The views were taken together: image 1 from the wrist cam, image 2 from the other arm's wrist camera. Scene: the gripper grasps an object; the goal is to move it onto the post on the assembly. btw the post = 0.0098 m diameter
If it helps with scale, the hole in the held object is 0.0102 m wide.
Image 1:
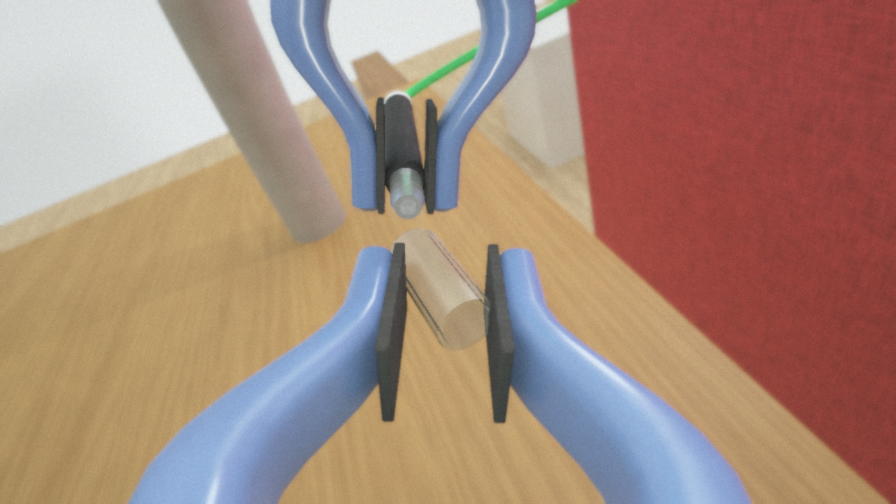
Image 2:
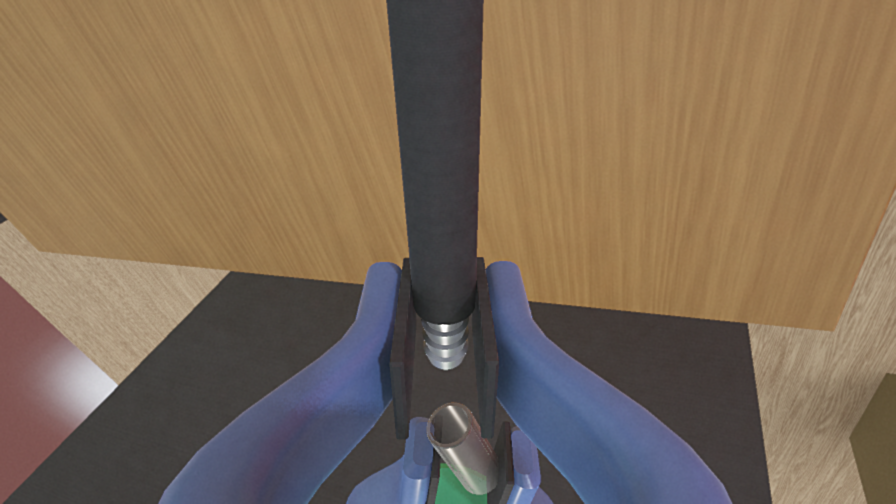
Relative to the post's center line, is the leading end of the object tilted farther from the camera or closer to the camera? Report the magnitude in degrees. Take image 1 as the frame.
2.7 degrees closer
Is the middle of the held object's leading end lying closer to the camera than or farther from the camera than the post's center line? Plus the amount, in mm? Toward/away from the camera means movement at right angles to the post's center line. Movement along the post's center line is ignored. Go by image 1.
1.7 mm closer
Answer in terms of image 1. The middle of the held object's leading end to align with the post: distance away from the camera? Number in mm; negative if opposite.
1.7
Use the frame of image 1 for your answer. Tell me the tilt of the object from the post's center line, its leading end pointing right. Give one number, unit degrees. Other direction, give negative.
-18.7
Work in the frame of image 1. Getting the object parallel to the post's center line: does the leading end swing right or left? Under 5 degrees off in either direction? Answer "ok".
right
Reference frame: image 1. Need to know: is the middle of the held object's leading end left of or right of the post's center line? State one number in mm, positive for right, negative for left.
0.4
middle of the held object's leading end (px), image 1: (414, 251)
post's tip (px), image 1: (408, 207)
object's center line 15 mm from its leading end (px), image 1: (441, 289)
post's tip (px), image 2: (446, 355)
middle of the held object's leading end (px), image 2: (449, 424)
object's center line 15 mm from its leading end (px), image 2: (468, 452)
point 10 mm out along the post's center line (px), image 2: (447, 382)
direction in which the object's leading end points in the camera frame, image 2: [-0.34, -0.72, -0.60]
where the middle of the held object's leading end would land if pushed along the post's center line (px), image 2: (447, 361)
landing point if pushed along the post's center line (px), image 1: (408, 201)
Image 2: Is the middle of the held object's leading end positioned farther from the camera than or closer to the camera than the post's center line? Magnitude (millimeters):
1.7 mm closer
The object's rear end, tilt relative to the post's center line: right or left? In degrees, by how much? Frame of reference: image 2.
18.9 degrees right
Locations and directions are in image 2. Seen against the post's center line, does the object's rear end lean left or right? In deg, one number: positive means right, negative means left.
18.9
